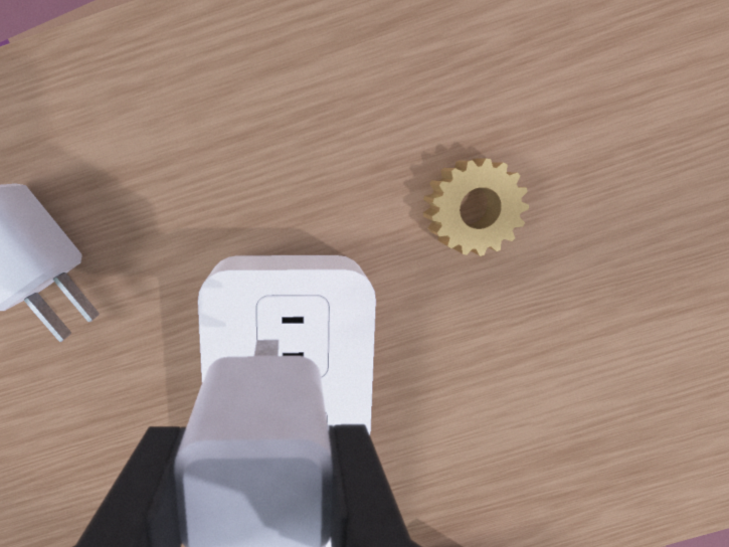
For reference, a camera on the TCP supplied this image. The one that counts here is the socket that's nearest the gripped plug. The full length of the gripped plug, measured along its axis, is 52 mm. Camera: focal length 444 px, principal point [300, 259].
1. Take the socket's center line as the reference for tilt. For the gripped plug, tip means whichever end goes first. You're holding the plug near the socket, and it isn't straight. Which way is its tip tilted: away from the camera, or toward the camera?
toward
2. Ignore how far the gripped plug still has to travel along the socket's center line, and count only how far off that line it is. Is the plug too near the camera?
Yes
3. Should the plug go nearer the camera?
No
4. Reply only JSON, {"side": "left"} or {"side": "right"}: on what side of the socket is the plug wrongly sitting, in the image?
{"side": "left"}
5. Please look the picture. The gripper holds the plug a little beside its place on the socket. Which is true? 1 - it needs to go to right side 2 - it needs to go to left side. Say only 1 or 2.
1
